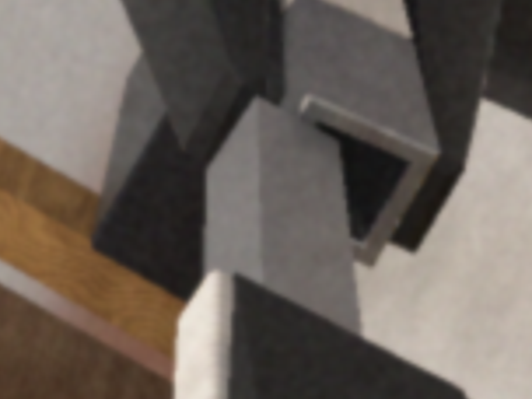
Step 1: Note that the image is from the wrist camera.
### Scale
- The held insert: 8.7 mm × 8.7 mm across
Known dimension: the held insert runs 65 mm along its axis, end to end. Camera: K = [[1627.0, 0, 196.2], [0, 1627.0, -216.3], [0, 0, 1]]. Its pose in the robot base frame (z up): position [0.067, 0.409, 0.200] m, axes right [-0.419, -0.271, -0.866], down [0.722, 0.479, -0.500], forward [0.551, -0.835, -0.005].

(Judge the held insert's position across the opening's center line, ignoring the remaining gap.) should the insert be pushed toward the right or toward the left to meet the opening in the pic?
toward the right
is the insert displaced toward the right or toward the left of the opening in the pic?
toward the left
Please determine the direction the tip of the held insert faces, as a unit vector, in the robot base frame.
[0.32, -0.94, 0.11]
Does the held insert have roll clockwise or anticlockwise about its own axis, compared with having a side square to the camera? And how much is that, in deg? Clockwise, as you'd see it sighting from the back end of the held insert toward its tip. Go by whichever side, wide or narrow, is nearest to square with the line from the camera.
clockwise, 34°
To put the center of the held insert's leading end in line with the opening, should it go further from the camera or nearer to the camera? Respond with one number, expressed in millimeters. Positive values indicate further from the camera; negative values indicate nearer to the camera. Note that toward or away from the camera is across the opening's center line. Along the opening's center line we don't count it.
3.8
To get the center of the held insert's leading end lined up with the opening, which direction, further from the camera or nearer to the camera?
further
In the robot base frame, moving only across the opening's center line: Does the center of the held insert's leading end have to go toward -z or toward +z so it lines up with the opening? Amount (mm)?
-z, 7.1 mm
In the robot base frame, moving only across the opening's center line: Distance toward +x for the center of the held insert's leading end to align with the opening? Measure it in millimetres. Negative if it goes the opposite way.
0.0
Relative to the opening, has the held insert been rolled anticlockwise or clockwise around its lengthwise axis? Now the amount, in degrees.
clockwise, 5°
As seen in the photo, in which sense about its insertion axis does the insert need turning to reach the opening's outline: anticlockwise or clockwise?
anticlockwise
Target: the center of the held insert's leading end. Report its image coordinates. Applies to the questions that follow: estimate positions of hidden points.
[272, 153]
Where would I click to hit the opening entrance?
[340, 184]
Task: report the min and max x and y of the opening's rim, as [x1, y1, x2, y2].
[272, 122, 409, 244]
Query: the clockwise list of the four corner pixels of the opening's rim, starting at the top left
[318, 122], [409, 163], [363, 244], [272, 204]
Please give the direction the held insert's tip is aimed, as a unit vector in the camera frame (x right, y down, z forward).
[0.02, -0.27, 0.96]
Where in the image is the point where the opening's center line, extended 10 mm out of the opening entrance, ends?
[348, 243]
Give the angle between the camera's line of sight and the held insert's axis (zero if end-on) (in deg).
29°
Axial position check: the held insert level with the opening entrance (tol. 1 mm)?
yes
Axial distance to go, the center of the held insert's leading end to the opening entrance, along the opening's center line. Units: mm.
0.2 mm
